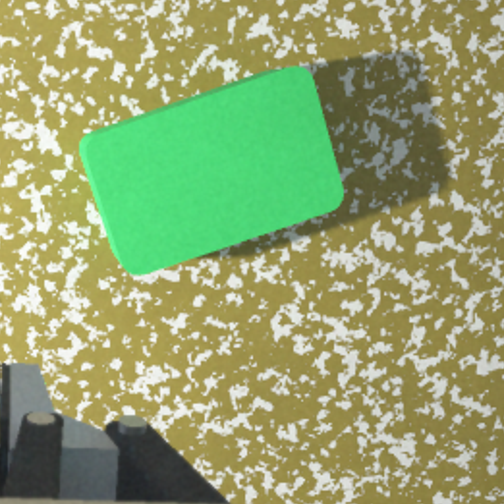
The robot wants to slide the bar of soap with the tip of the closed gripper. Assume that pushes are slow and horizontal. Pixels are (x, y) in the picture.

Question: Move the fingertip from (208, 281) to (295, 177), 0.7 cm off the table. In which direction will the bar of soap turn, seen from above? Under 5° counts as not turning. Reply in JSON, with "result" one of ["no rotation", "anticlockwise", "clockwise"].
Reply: {"result": "anticlockwise"}
